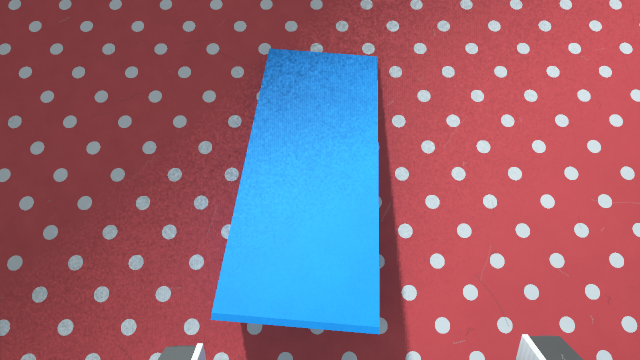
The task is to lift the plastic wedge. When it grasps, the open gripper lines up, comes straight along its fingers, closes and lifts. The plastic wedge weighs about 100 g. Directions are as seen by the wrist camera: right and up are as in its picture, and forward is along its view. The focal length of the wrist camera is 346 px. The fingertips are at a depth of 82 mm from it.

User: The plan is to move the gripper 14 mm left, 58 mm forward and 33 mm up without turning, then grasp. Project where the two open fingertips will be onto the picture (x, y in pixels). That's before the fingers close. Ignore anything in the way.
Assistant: [218, 200] and [401, 195]

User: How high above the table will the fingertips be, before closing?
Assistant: 9 mm

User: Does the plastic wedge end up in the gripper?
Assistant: Yes
